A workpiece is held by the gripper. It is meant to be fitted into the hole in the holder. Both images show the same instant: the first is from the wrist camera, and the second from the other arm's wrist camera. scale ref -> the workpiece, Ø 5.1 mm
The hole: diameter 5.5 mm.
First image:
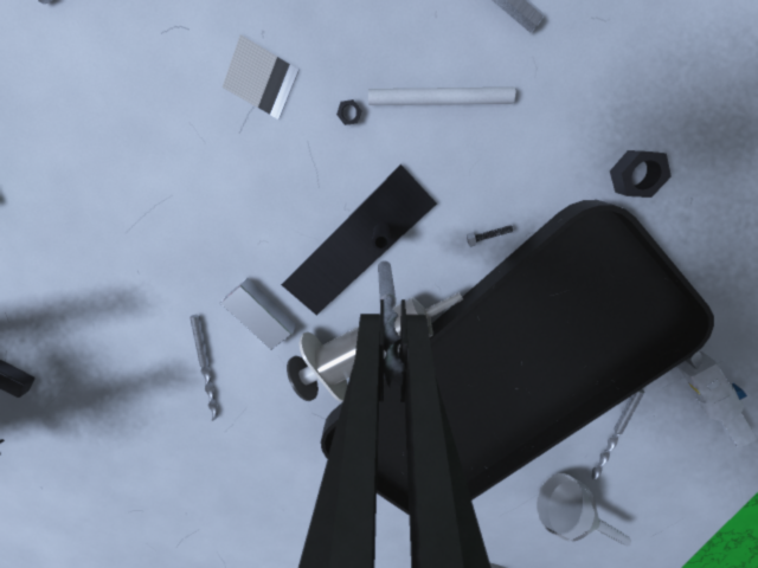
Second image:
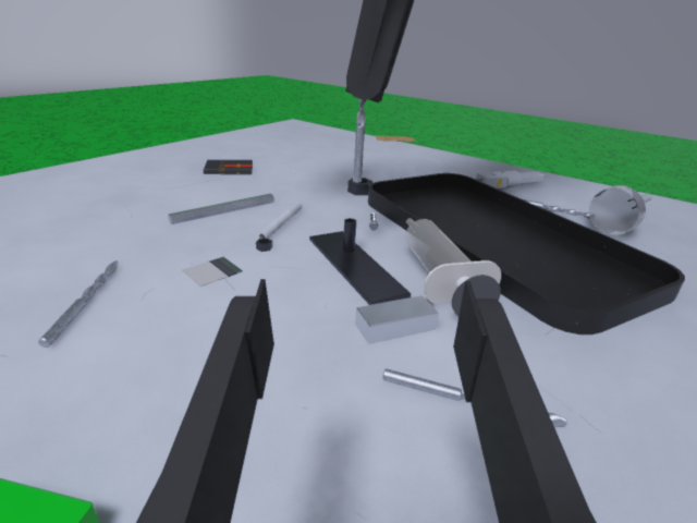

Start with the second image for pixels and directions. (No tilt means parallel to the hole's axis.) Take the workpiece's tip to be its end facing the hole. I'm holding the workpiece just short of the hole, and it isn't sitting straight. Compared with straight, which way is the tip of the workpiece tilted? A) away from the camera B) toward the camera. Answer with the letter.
B
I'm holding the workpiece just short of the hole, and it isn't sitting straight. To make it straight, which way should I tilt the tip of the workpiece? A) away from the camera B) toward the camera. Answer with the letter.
A
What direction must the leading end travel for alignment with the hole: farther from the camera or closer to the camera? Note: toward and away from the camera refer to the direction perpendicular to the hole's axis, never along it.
Closer
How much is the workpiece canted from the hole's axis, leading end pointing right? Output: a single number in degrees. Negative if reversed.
0.1
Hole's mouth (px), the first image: (381, 242)
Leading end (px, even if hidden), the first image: (384, 266)
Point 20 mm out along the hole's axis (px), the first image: (380, 257)
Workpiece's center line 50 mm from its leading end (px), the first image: (391, 330)
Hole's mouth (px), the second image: (350, 220)
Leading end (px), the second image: (357, 181)
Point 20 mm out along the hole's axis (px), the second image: (352, 190)
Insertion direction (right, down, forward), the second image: [-0.05, 0.88, 0.48]
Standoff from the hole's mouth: 25.0 mm
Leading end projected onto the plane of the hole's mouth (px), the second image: (354, 220)
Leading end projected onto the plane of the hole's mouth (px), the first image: (384, 247)
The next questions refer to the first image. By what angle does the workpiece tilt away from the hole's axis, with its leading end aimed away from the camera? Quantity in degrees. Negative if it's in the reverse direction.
0.9
